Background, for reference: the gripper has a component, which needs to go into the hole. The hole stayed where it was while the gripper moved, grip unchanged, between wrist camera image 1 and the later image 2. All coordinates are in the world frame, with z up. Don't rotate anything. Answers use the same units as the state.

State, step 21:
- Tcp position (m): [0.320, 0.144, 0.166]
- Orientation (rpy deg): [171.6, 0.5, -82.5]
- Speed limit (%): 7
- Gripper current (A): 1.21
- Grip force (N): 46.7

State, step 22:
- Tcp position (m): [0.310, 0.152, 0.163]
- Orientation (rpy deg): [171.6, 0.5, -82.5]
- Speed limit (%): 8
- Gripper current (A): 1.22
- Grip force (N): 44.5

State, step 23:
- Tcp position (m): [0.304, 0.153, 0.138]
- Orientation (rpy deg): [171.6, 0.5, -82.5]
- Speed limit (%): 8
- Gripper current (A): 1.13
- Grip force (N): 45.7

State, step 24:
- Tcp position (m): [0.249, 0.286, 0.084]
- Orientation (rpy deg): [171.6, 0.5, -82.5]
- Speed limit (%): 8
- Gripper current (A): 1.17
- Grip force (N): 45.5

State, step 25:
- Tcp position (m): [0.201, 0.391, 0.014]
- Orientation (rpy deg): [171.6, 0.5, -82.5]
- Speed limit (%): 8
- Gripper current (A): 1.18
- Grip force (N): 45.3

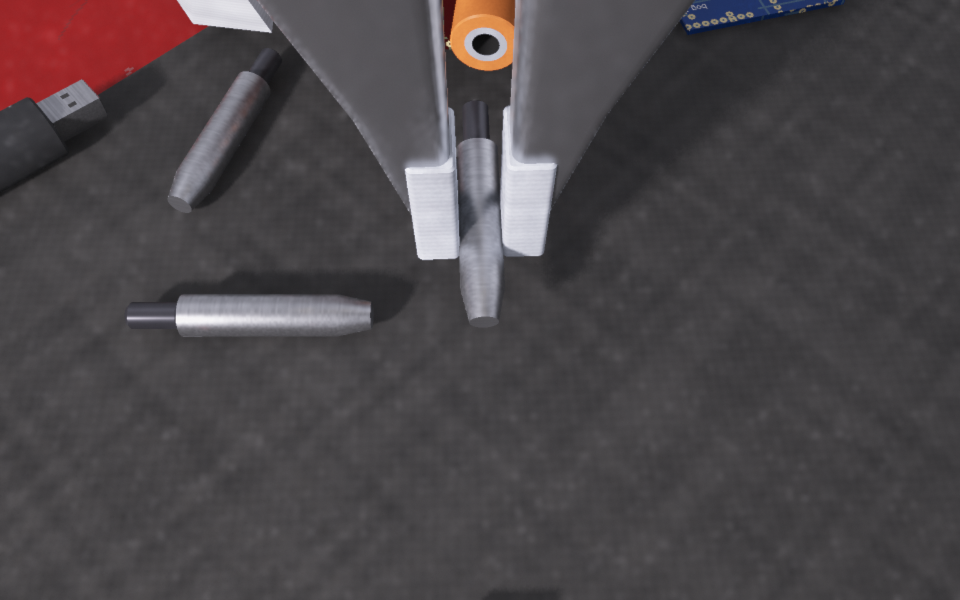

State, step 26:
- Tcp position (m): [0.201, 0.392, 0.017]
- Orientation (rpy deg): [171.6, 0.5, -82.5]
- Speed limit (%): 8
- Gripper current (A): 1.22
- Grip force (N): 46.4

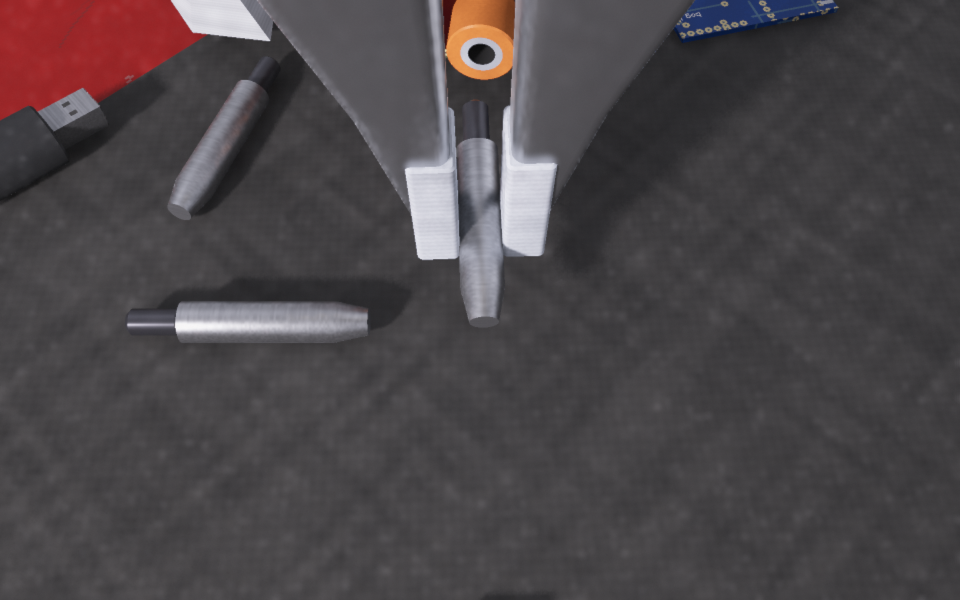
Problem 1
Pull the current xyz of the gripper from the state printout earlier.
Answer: [0.201, 0.392, 0.017]
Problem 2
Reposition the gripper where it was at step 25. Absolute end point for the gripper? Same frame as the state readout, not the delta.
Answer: [0.201, 0.391, 0.014]
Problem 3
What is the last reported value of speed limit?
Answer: 8%
